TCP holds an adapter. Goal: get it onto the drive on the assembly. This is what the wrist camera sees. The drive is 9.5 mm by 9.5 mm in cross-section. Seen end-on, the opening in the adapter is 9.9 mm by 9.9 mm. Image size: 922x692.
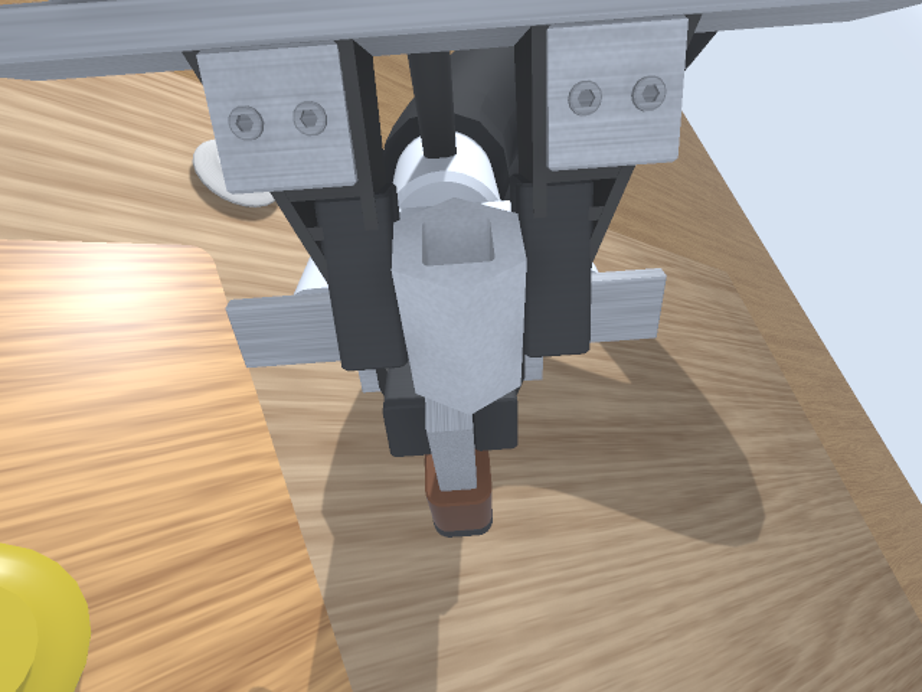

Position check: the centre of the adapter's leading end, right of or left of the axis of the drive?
right
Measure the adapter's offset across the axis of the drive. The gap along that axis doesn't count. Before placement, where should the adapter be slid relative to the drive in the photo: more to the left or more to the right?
It should be slid more to the left.
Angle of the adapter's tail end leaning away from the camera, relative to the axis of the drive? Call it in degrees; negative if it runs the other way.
7
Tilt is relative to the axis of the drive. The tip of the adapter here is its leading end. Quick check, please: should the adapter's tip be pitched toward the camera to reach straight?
No
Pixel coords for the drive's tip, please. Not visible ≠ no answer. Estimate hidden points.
(448, 409)
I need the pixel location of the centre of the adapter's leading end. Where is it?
(466, 366)
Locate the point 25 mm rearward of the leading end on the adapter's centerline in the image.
(458, 259)
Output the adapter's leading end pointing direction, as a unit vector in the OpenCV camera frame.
[0.05, 0.65, 0.75]
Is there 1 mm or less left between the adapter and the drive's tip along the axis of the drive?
no
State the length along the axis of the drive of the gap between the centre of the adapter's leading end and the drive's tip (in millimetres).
16.7 mm
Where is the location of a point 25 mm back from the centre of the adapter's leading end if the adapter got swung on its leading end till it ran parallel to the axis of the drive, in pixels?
(459, 275)
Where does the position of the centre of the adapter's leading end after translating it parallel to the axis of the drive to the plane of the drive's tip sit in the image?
(469, 409)
